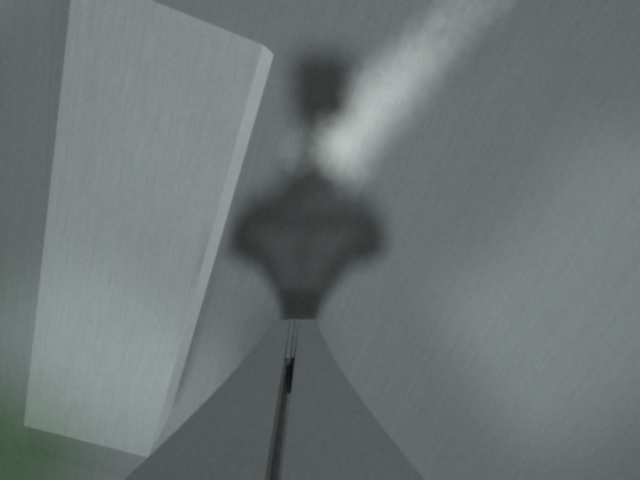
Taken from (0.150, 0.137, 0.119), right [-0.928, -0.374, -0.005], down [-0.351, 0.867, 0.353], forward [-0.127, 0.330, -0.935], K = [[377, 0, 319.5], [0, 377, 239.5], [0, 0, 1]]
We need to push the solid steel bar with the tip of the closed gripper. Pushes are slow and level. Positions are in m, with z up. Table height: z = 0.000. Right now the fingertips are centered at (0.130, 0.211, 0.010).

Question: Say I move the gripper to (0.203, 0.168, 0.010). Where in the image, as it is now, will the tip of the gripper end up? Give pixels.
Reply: (103, 134)

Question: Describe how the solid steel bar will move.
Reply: It slides, and turns counterclockwise by about 35° (seen from above).
